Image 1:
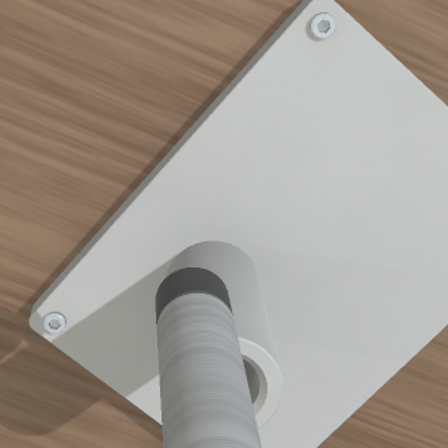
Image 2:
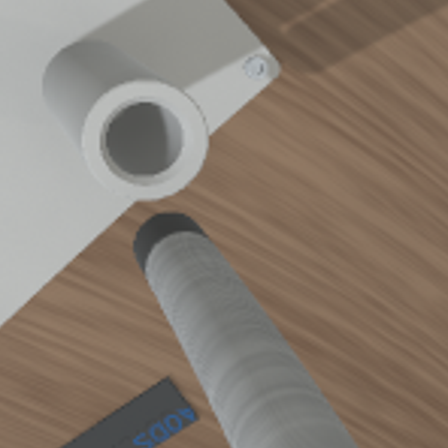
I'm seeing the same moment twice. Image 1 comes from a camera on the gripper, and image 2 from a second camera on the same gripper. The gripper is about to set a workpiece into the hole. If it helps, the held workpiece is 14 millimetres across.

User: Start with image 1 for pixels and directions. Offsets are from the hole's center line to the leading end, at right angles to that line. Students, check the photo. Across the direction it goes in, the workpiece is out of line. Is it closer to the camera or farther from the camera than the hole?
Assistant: Closer
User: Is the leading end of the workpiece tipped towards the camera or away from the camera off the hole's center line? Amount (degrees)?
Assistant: Towards, 1 degree
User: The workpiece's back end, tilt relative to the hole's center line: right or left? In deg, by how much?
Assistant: Right, 2 degrees
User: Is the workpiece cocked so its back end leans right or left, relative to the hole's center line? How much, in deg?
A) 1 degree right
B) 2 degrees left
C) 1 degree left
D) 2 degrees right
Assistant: D
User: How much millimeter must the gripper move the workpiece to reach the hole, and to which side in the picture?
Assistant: 4.6 mm to the right
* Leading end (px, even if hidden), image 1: (191, 298)
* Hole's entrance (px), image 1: (223, 390)
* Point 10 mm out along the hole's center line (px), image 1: (226, 416)
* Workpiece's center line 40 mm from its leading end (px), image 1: (206, 408)
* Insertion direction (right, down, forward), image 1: [0.00, -0.38, 0.93]
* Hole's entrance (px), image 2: (146, 141)
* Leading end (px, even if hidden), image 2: (168, 244)
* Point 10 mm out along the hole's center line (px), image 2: (160, 156)
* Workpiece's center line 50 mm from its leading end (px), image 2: (245, 365)
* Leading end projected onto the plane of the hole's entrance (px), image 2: (168, 243)
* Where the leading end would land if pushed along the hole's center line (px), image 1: (191, 298)
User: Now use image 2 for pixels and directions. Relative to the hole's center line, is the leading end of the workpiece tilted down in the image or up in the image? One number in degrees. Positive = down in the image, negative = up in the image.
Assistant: 1
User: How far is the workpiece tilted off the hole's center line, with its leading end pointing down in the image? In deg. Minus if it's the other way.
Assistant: 1
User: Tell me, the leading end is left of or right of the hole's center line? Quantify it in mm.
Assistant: Right, 6.5 mm
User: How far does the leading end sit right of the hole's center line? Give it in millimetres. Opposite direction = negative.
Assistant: 6.5
